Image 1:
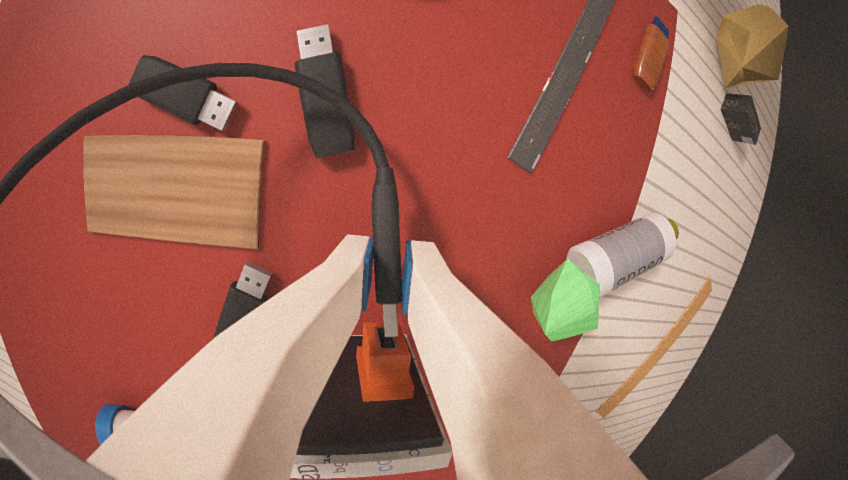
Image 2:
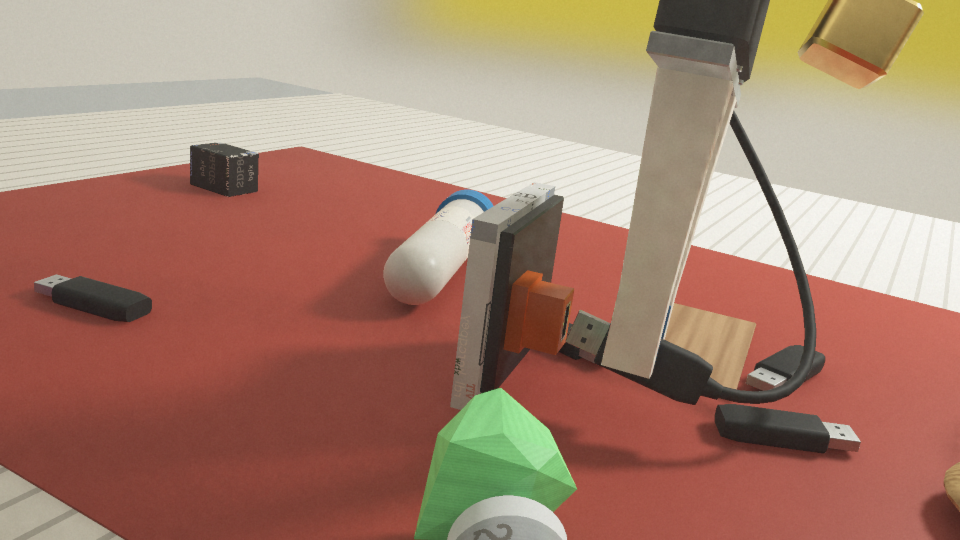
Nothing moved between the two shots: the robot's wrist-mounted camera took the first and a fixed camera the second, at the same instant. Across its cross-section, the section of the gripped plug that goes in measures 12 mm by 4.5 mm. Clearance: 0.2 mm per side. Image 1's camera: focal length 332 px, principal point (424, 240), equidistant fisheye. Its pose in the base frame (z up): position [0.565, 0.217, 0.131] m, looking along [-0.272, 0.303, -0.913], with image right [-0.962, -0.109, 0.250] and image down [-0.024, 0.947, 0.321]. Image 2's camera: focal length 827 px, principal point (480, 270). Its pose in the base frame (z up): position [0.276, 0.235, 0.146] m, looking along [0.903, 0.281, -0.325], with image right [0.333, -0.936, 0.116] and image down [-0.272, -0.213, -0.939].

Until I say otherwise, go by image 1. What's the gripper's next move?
Tilt the gripped plug's back end 8° to the right and 13° nearer to the camera, pivoting on its tip. Turn it 11° anticlockwise, as seen from its back end. Shift the gripped plug 2 mm to the left. Then slide it straight in.
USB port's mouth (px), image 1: (385, 337)
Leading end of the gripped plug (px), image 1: (391, 330)
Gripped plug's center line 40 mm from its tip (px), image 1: (386, 214)
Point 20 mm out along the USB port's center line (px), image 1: (390, 287)
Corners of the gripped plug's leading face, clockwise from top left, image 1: (385, 325), (398, 324), (398, 336), (384, 337)
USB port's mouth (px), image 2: (565, 321)
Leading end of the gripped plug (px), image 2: (572, 325)
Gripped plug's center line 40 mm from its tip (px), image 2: (677, 373)
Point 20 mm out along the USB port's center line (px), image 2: (620, 335)
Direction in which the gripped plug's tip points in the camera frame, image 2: [-0.90, -0.41, 0.12]
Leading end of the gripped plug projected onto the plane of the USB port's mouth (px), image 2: (564, 323)
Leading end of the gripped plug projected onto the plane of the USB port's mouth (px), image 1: (390, 337)
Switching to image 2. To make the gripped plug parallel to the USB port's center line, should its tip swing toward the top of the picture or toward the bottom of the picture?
Down
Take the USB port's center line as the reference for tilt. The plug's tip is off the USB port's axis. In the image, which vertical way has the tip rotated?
Up
